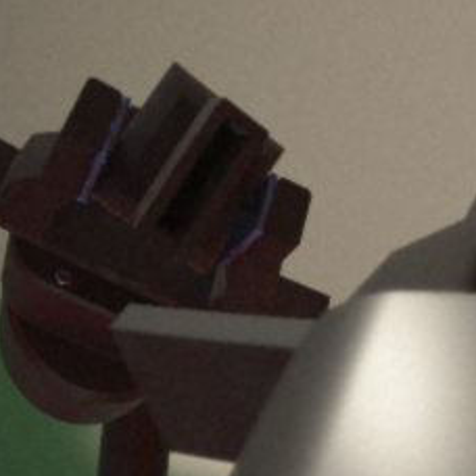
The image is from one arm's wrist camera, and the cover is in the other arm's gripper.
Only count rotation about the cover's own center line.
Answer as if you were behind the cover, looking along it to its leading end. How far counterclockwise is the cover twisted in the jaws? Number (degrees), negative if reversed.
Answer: +10
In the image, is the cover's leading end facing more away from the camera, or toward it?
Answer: toward
